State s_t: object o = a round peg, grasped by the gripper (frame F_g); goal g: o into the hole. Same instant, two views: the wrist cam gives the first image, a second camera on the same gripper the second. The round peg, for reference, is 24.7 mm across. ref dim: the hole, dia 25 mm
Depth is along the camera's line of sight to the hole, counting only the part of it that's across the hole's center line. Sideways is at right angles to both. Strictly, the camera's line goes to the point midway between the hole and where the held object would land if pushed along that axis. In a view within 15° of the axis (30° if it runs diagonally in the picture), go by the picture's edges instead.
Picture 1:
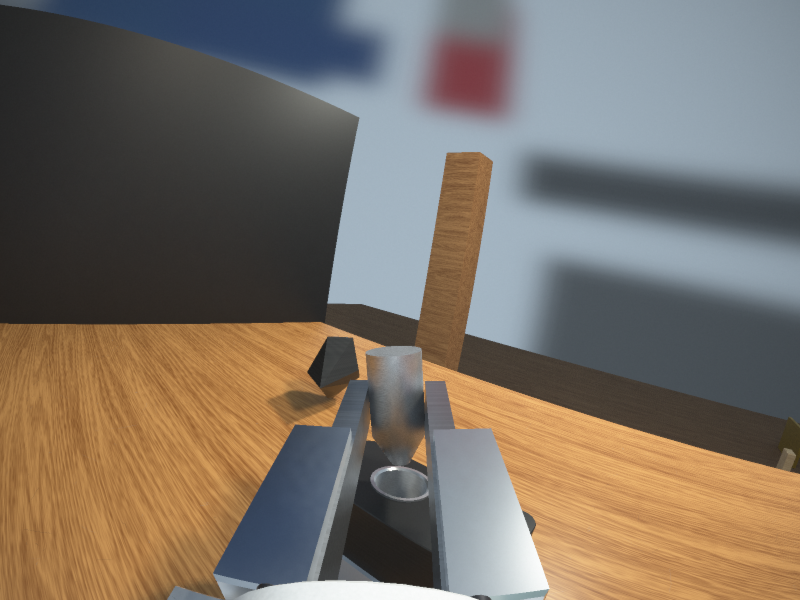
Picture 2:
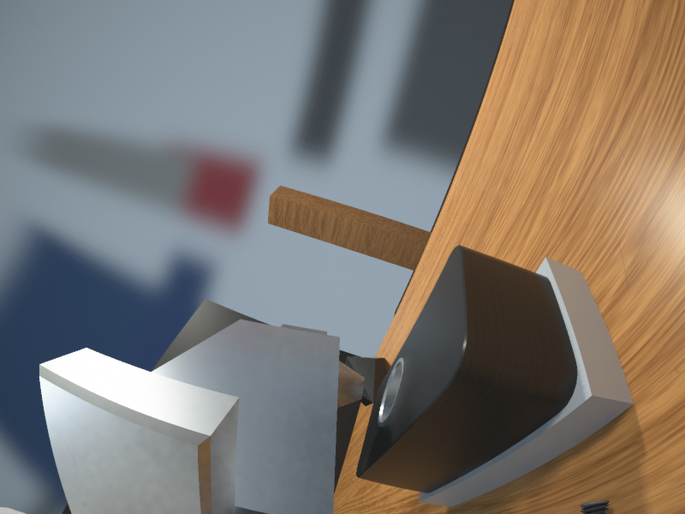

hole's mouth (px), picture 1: [401, 482]
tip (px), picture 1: [400, 461]
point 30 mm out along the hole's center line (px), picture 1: [412, 428]
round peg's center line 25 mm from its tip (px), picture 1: [397, 412]
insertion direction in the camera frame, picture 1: [-0.16, 0.98, 0.11]
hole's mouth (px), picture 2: [390, 392]
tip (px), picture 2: [363, 388]
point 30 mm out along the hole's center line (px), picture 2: [321, 370]
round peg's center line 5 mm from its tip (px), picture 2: [351, 387]
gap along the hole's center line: 11.1 mm
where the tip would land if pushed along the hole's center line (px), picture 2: [388, 396]
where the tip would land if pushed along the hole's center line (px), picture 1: [396, 480]

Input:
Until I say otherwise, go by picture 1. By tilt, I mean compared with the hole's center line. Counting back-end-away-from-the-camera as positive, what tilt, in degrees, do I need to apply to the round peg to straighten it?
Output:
-2 degrees

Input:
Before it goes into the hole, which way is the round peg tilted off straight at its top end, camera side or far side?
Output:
Far side

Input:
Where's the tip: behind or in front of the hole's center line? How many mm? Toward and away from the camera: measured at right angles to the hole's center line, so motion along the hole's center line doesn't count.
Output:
0.8 mm behind

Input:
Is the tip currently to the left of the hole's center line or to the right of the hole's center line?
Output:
left

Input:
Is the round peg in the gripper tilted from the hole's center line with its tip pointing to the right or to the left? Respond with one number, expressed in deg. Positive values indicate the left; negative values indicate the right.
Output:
-13

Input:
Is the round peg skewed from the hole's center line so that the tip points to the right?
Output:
yes
